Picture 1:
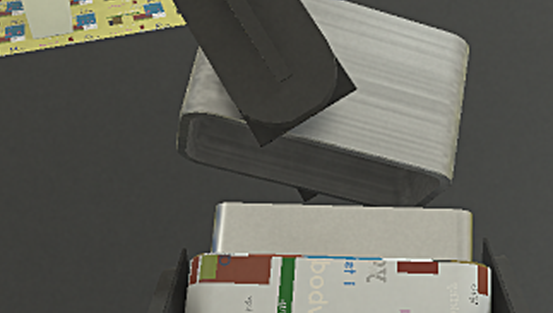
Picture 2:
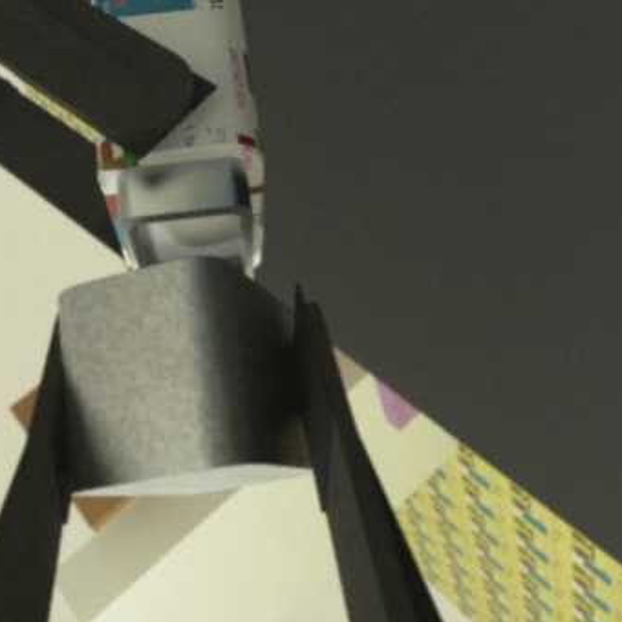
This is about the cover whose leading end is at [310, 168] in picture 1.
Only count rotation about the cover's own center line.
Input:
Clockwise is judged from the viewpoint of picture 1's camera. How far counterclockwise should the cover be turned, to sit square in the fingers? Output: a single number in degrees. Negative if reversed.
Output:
22
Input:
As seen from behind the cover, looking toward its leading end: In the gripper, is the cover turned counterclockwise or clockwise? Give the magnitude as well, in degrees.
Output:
Counterclockwise, 22 degrees
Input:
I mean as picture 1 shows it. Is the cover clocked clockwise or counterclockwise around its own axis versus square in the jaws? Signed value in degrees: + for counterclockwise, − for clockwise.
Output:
-22
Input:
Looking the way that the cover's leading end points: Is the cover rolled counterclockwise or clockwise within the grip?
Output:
Counterclockwise
